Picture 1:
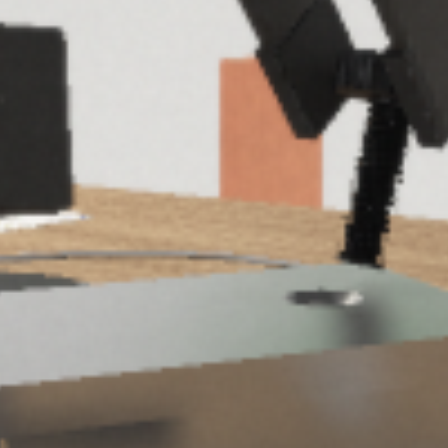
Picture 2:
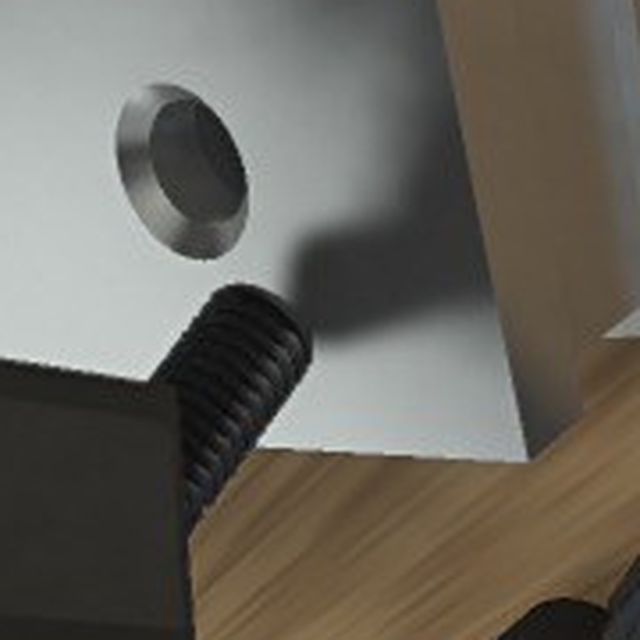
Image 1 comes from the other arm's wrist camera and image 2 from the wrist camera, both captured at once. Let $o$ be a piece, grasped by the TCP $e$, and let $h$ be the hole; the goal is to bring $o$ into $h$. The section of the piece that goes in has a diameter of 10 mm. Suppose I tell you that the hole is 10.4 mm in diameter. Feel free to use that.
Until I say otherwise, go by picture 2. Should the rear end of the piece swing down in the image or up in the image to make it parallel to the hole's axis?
Up
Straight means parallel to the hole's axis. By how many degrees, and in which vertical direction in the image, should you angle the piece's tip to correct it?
15.6° down
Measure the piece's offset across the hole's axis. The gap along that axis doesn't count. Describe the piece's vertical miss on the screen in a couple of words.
Too far down
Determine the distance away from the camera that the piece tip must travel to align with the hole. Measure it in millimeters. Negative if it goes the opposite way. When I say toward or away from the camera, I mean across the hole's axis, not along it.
+4
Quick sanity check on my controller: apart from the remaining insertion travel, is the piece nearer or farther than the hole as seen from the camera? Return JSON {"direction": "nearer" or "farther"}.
{"direction": "nearer"}
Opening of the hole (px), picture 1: x=323, y=298
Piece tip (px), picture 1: x=358, y=265
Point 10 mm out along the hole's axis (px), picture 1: x=324, y=243
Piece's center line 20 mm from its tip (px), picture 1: x=380, y=161
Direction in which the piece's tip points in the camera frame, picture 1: [-0.21, 0.98, 0.01]
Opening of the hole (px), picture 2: x=180, y=174
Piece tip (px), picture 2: x=262, y=330
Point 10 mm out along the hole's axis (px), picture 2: x=96, y=225
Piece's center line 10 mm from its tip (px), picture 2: x=199, y=415
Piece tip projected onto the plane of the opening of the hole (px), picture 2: x=291, y=310
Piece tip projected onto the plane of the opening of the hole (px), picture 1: x=358, y=284
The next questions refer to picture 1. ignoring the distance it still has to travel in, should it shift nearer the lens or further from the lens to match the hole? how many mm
nearer the lens, 13 mm
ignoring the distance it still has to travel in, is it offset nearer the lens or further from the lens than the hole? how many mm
further from the lens, 13 mm
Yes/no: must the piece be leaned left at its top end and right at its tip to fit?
yes
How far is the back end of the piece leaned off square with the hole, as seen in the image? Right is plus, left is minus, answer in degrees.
11.1°
